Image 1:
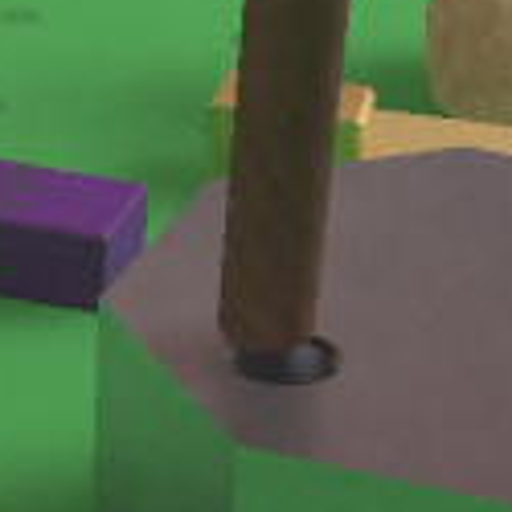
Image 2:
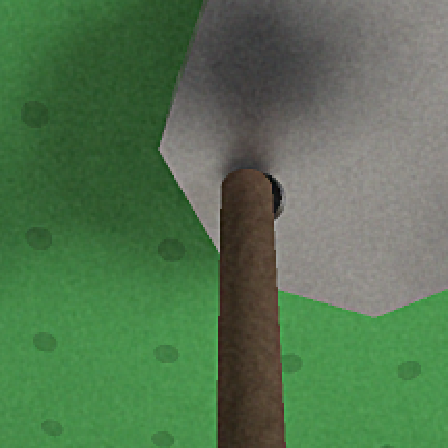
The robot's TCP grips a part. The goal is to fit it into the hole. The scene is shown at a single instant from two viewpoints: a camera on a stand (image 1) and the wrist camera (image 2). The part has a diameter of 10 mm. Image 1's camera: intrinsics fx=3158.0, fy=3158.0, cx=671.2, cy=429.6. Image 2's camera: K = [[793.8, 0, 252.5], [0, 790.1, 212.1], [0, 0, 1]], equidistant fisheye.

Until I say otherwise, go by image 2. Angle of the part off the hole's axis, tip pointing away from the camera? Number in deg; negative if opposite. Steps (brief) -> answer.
If it were straight, the part would be seen about 27° from end-on
It's seen about 39° from end-on
Its rear end leans 39 - 27 = 12° away from the camera, so its tip points towards the camera
Answer: -12
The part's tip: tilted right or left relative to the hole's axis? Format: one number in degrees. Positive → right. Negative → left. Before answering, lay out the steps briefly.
Tip at [246, 185]
50 mm back along its center line: [250, 392]
If it were straight, that would be at [243, 345]
The difference has a component of 6.4 px right
At about 6.83 px/mm, that's 6.4 / 6.83 = 0.9 mm
Its rear end leans asin(0.9 / 50) = 1° that way, so its tip points left
Answer: -1
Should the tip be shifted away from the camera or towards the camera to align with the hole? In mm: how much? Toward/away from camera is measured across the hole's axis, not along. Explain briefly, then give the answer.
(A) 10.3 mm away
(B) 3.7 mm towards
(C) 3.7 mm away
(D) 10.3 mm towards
Image 2: tip at [246, 185], hole at [255, 199]
Image 1: tip at [265, 331], hole at [282, 357]
Let g be the gap along the axis, d the offset away from image 2's camera, and s the offset to the right in image 2
s ≈ -1.8 mm
In image 2 it looks -2.8 mm out along the axis: 0.47 g + 0.88 d + 0.01 s = -2.8
In image 1 it looks 2.5 mm out along the axis: 0.89 g - 0.46 d + 0.01 s = 2.5
Solving: g = 0.9 mm, d = -3.7 mm
Answer: C
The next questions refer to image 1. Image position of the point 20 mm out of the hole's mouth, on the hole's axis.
[294, 176]
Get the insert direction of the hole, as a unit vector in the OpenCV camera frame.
[-0.12, 0.88, 0.47]
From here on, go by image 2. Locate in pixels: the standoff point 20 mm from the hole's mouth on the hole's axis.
[255, 252]
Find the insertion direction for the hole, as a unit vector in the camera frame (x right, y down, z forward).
[0.00, -0.49, 0.87]
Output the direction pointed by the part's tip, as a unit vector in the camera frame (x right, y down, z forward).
[-0.02, -0.65, 0.76]
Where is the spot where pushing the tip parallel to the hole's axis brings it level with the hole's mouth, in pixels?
[246, 183]
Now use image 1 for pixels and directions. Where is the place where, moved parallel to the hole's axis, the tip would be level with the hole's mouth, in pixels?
[265, 339]
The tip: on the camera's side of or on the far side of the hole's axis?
Far side
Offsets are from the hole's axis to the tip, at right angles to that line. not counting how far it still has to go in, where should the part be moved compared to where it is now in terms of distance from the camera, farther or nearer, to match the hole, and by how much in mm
nearer, 3.6 mm
